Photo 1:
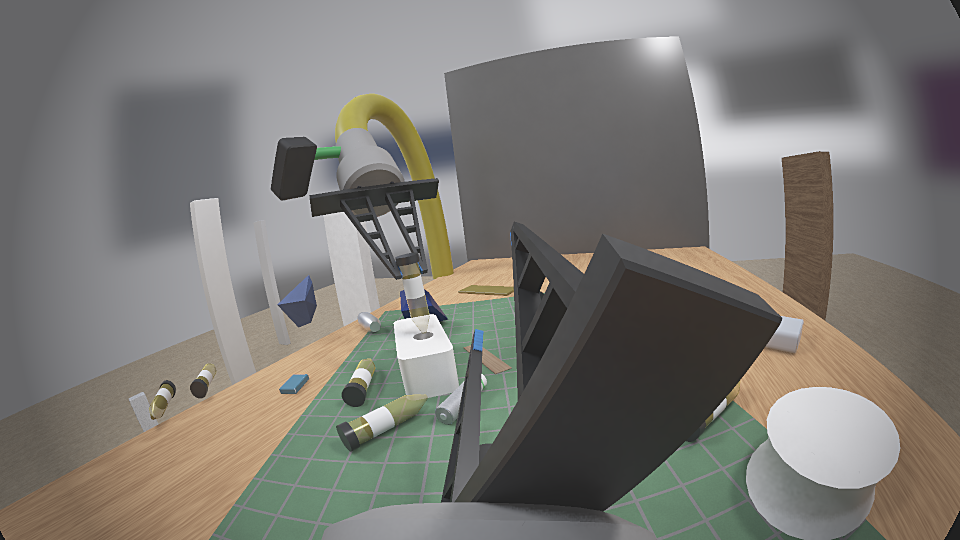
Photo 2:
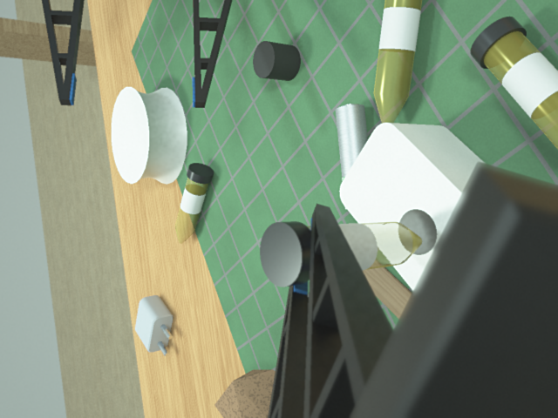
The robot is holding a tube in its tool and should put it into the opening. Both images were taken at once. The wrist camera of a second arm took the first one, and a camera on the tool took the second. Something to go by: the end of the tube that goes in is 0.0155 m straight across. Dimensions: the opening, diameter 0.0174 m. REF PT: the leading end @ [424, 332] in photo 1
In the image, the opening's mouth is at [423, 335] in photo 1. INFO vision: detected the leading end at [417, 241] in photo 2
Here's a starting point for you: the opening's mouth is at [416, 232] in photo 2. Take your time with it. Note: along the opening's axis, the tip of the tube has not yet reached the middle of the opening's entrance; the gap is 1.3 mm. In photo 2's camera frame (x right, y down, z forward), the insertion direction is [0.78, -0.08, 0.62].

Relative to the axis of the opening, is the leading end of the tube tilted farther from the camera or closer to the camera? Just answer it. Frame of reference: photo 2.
Farther

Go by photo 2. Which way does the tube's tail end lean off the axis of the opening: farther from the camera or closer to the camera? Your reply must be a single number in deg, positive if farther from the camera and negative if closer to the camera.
-2
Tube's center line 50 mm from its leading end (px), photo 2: [321, 250]
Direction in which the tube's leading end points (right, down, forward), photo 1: [0.18, 0.96, 0.20]
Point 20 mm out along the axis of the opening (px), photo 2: [381, 237]
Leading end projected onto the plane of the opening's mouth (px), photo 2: [419, 240]
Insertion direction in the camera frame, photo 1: [0.12, 0.98, 0.17]
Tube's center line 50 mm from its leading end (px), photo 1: [411, 275]
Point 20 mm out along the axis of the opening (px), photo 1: [419, 313]
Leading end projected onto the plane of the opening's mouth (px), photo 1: [424, 334]

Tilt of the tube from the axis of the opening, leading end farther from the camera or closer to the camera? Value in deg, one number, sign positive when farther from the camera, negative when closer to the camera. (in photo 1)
1
